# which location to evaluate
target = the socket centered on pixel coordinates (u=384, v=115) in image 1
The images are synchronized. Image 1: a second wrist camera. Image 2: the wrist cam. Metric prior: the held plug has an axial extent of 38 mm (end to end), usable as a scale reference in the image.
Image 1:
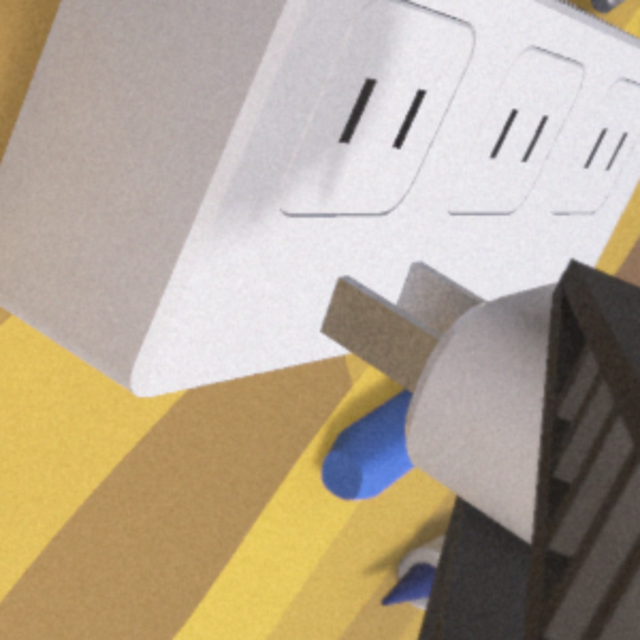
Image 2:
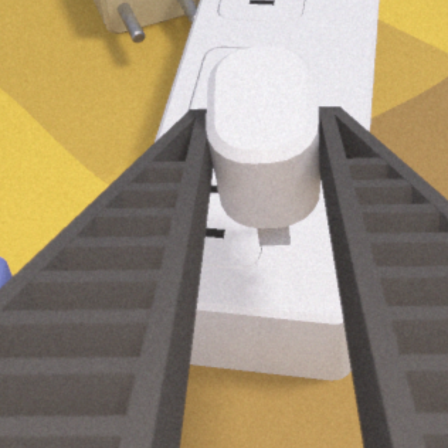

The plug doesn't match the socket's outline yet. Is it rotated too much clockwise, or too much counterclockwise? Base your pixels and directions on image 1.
It's rotated too much counterclockwise.

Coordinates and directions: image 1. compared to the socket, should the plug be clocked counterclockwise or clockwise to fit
clockwise

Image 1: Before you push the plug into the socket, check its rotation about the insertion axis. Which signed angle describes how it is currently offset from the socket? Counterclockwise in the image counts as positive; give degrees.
+8.6°

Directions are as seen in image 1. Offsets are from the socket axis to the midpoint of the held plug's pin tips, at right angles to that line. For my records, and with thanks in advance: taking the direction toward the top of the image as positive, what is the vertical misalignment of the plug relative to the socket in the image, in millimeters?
-17.1 mm

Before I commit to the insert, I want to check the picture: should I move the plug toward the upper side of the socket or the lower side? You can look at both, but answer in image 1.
Move it toward the upper side in the picture.

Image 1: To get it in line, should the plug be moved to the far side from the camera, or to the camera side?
To the far side from the camera, 5.9 mm.

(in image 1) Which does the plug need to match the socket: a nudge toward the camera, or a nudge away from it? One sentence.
It needs a nudge away from the camera.

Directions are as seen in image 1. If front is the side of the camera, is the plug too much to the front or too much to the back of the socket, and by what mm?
Too much to the front, 5.9 mm.

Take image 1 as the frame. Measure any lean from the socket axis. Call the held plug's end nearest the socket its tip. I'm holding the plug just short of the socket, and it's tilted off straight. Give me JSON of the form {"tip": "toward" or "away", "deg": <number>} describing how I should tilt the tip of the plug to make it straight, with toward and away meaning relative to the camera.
{"tip": "toward", "deg": 7.0}

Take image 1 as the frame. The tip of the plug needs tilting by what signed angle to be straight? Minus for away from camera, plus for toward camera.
+7.0°
